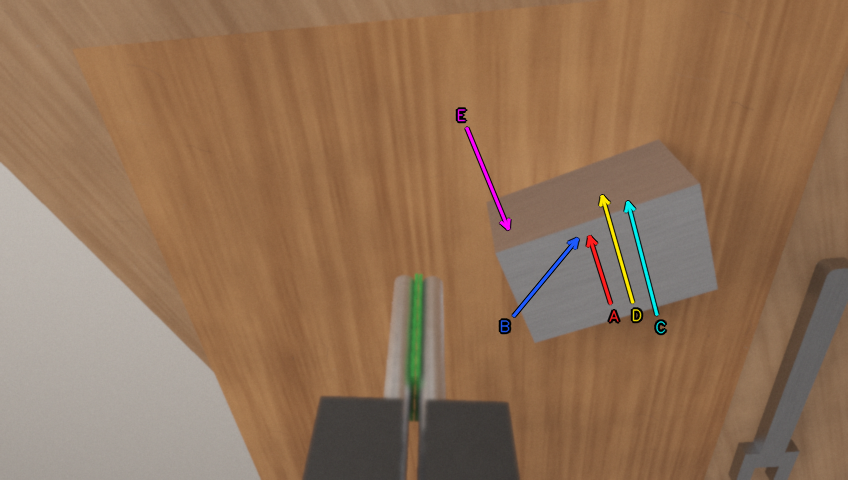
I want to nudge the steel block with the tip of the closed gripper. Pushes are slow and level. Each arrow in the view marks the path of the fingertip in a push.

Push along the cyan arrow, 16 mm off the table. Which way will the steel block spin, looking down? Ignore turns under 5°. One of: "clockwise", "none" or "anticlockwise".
anticlockwise

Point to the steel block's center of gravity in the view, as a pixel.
(595, 243)
